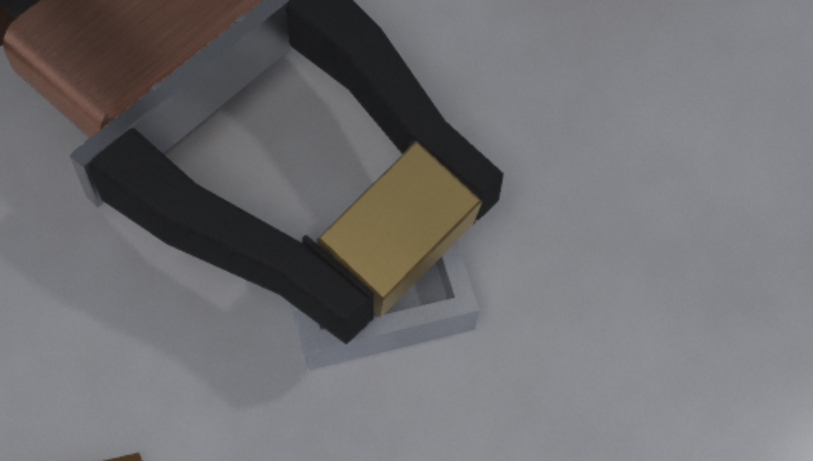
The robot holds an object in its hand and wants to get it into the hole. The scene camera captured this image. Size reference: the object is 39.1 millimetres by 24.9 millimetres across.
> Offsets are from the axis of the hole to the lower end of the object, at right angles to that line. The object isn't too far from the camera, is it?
Yes, it is.
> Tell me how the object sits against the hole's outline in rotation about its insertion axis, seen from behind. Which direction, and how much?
Counterclockwise, 31 degrees
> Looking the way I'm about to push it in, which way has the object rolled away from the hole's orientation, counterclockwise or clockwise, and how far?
Counterclockwise, 31°.
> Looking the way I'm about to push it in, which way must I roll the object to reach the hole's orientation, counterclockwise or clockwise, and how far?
Clockwise, 31°.
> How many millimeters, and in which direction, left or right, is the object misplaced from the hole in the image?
5.3 mm, right
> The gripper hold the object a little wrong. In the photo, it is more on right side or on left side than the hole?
Right side
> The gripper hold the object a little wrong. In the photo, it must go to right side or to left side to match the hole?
Left side
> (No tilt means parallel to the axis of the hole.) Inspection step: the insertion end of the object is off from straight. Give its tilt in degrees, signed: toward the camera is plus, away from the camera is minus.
-12°
